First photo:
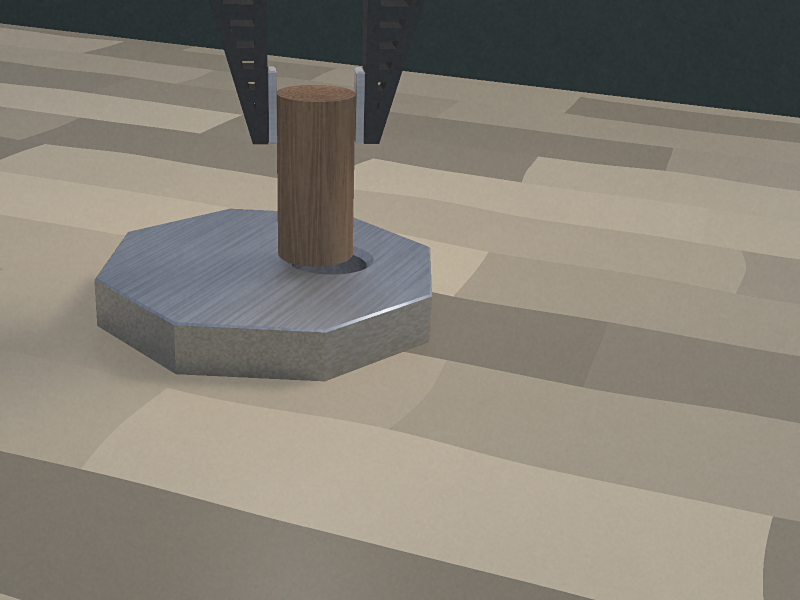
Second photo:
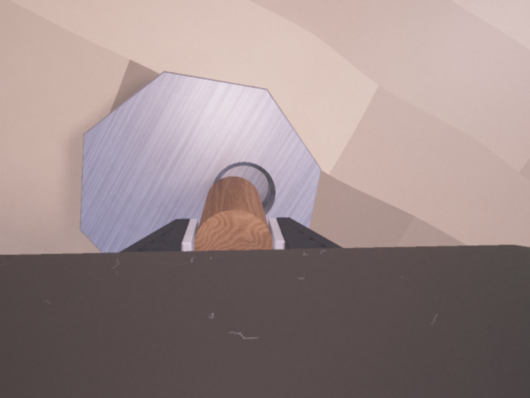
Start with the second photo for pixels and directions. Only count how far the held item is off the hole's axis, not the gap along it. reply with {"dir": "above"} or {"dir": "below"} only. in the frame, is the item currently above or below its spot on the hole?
{"dir": "below"}
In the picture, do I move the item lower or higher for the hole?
Move it higher in the picture.
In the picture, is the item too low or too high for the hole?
It's too low in the picture.
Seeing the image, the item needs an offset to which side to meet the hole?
The right
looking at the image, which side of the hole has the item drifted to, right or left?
left
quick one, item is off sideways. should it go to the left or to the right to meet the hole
to the right
